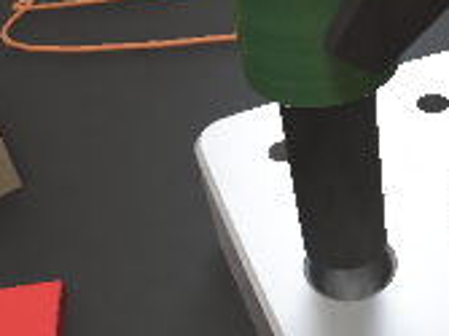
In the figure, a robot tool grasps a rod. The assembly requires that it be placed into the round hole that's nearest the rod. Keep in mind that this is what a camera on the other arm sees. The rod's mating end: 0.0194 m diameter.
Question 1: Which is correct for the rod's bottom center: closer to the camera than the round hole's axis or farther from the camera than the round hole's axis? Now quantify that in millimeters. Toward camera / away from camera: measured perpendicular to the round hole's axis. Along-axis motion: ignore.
farther, 1.9 mm
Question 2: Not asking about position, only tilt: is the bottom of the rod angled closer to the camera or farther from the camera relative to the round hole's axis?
closer
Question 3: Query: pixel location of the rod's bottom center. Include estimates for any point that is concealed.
(345, 245)
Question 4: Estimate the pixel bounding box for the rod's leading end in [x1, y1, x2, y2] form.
[312, 222, 378, 269]
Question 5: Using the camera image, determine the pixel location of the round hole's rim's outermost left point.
(308, 268)
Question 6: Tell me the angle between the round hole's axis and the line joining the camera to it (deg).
41.3 degrees
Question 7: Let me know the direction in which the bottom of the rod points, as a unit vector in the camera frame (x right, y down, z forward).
[0.06, 0.77, 0.63]
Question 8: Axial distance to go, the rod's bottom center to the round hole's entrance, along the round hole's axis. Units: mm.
4.5 mm
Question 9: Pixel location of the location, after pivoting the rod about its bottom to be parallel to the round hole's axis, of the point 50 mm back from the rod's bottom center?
(326, 64)
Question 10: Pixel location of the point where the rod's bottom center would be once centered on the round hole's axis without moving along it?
(348, 251)
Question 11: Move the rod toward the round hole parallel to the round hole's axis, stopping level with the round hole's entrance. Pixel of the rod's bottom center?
(347, 258)
